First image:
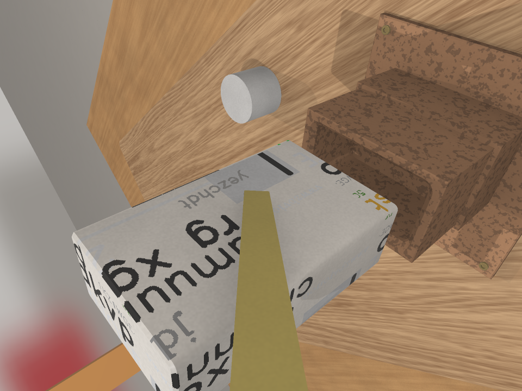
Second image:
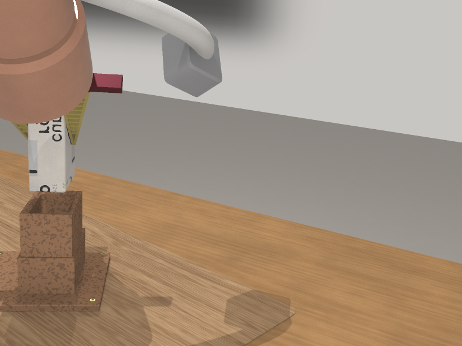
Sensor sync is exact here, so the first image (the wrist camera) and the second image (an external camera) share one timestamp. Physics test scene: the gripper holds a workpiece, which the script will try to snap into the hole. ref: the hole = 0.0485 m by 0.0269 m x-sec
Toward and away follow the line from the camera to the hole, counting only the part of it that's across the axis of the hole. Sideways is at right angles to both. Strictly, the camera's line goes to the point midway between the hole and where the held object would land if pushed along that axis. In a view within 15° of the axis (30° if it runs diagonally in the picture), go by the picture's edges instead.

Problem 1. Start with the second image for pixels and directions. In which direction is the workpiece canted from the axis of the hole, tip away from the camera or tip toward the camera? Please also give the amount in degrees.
0°
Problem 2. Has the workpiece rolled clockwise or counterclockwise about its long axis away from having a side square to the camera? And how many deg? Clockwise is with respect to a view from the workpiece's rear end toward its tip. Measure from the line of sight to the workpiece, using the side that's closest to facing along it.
10° clockwise
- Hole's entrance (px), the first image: (357, 183)
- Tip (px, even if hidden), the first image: (331, 198)
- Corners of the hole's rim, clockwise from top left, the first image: (314, 124), (428, 187), (403, 246), (304, 180)
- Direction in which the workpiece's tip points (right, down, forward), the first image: [0.74, -0.38, 0.56]
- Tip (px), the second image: (53, 182)
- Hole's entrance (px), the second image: (52, 201)
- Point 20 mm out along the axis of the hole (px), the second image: (52, 176)
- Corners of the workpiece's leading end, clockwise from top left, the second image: (42, 174), (73, 175), (64, 192), (30, 191)
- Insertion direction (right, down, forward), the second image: [-0.07, 0.96, 0.26]
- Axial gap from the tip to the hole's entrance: 15 mm
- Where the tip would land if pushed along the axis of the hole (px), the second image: (53, 201)
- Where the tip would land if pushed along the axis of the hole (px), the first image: (357, 182)
